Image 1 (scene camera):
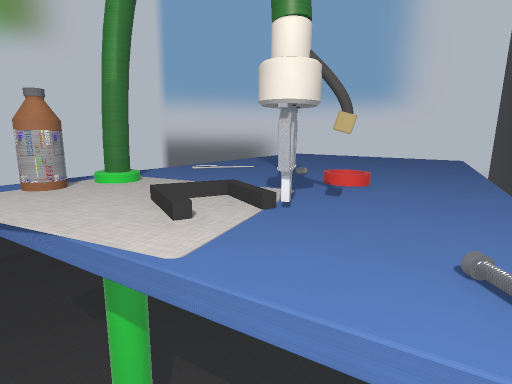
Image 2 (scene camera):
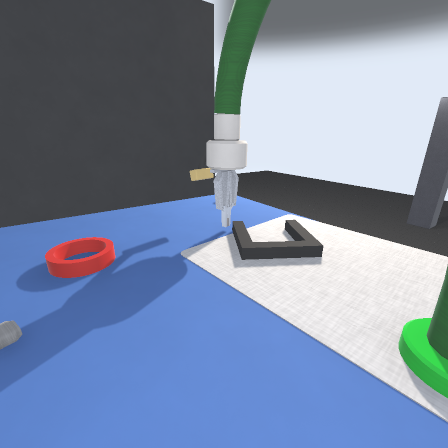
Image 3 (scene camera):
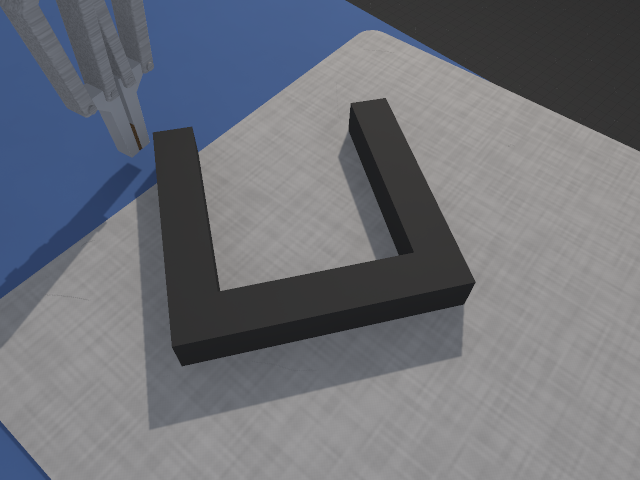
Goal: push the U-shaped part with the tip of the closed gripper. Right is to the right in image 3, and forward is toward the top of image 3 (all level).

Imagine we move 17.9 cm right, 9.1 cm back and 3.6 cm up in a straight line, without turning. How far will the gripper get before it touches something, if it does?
About 0.7 cm
